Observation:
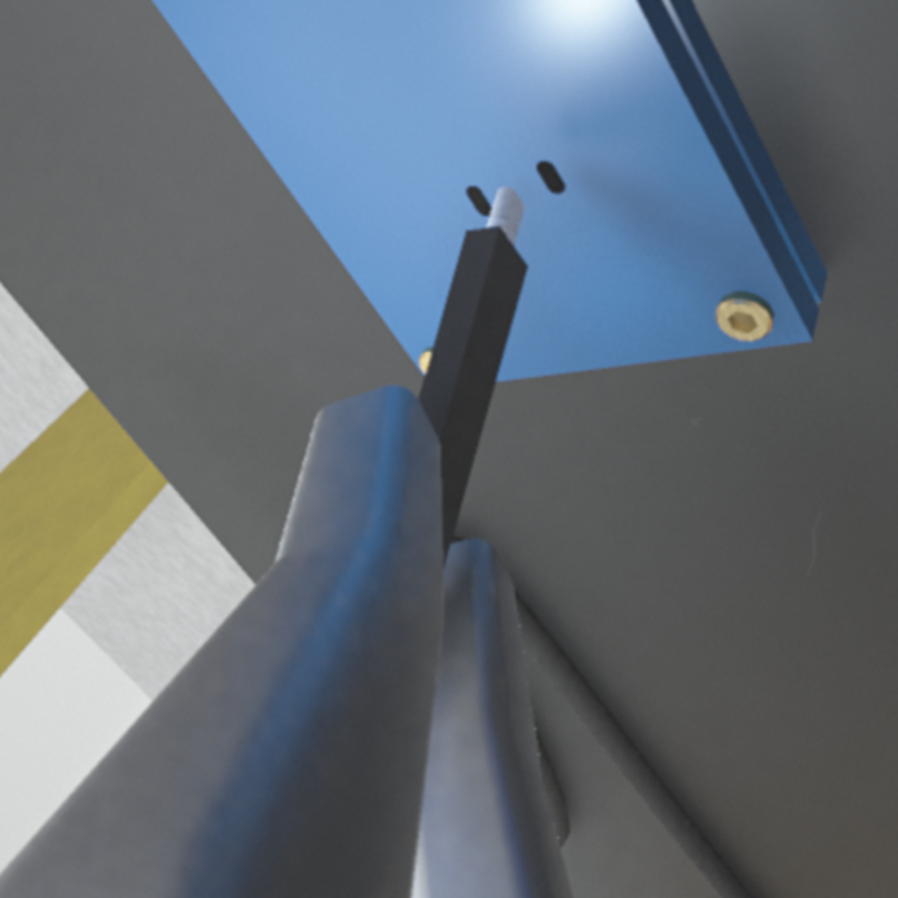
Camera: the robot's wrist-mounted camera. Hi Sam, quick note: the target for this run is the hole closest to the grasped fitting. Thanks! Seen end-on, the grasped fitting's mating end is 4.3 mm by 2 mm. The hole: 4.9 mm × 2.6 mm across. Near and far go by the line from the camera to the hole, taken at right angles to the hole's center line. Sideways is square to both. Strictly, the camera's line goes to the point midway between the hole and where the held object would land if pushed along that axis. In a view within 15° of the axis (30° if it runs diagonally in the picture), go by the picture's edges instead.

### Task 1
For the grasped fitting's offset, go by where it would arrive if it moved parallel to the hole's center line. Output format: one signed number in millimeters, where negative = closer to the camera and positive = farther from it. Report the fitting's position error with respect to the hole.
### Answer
-1.3
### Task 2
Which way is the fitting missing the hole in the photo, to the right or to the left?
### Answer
It's missing it to the left.
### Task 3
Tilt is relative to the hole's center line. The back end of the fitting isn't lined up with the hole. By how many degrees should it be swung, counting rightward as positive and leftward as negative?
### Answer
-15.5°
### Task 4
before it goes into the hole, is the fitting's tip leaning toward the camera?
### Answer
yes
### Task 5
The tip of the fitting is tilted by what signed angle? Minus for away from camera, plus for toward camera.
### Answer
+9.0°
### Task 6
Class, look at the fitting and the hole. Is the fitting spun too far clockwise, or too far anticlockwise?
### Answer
clockwise
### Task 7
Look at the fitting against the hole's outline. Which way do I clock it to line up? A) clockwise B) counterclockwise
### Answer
B
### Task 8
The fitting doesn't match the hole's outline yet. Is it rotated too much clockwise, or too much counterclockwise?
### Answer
It's rotated too much clockwise.
